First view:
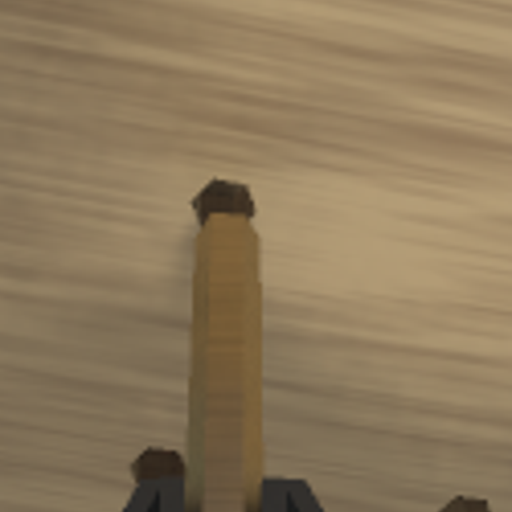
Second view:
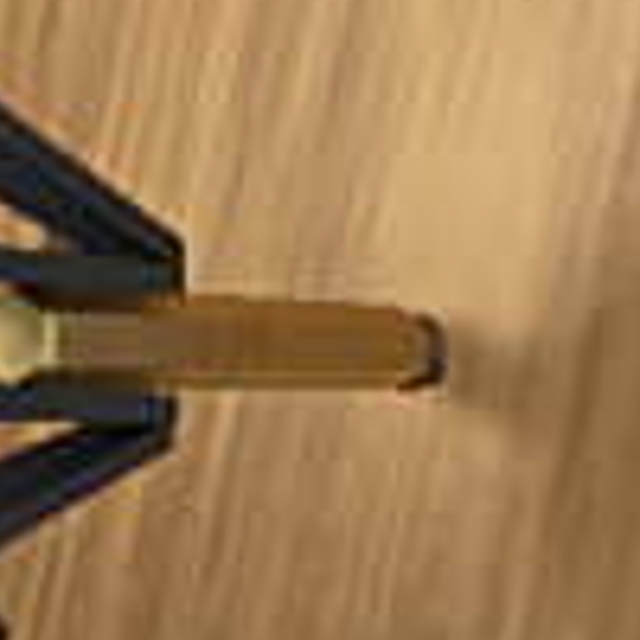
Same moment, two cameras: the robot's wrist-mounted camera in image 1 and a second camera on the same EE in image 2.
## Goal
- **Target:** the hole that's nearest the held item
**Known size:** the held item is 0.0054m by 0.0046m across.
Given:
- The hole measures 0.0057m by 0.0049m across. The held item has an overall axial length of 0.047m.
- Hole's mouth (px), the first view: (223, 207)
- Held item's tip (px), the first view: (227, 235)
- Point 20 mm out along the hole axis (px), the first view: (226, 338)
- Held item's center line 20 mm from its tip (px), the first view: (225, 386)
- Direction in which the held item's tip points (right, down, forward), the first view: [0.02, -0.48, 0.88]
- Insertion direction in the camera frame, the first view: [0.00, -0.42, 0.91]
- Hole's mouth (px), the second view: (413, 352)
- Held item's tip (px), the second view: (398, 347)
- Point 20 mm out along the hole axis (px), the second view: (257, 342)
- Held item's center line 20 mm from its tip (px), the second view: (256, 343)
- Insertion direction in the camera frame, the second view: [0.60, 0.06, 0.80]
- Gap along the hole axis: 4 mm
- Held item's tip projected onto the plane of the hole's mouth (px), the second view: (423, 348)
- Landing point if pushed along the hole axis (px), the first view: (227, 214)

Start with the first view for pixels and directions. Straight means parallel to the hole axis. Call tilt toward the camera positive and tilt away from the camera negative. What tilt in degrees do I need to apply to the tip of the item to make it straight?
-4°

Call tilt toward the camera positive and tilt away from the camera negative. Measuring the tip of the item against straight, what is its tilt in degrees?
+4°

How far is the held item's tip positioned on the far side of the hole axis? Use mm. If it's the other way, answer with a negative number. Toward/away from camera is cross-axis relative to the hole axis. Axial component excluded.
1

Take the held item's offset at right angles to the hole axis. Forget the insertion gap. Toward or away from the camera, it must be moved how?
Toward the camera

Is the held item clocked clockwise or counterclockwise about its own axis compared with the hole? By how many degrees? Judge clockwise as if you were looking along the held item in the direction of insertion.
12 degrees counterclockwise

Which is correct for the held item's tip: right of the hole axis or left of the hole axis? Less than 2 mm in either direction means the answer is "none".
none

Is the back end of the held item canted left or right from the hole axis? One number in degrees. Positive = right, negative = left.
-1

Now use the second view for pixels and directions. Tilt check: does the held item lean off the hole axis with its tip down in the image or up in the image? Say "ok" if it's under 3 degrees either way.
ok

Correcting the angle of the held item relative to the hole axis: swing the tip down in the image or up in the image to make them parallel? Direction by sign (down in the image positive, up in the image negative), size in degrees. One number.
1
